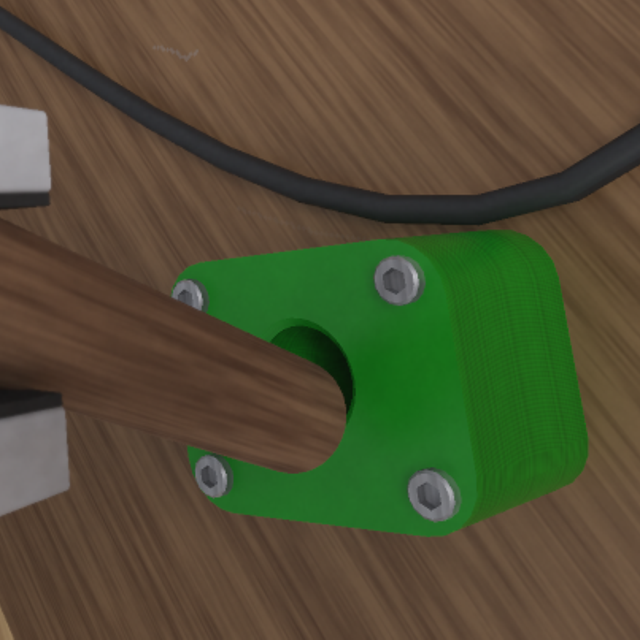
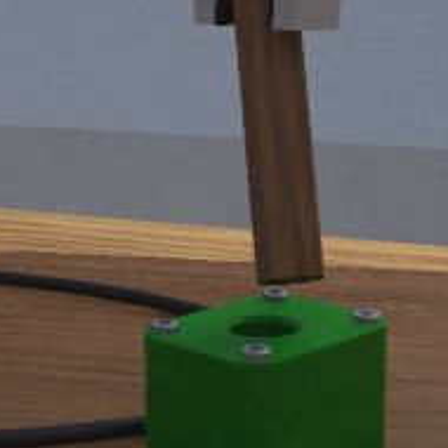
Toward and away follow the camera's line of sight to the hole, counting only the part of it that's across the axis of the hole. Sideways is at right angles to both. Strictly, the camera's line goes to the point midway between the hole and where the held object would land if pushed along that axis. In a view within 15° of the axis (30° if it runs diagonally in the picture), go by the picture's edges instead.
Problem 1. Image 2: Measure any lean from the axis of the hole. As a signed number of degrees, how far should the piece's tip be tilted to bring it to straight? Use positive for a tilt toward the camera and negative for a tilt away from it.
-21°
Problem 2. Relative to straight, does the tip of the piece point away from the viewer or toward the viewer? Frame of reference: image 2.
toward
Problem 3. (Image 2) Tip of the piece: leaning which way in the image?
Right
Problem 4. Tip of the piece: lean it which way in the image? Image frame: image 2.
Left
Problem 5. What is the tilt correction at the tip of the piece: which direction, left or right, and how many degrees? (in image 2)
Left, 5°
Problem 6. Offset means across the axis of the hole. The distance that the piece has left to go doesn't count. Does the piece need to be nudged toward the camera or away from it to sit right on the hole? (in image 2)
Toward it
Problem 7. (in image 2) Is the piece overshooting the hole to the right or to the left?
right
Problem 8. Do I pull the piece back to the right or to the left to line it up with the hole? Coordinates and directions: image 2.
left
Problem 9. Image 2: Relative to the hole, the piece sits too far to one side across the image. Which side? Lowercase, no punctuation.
right
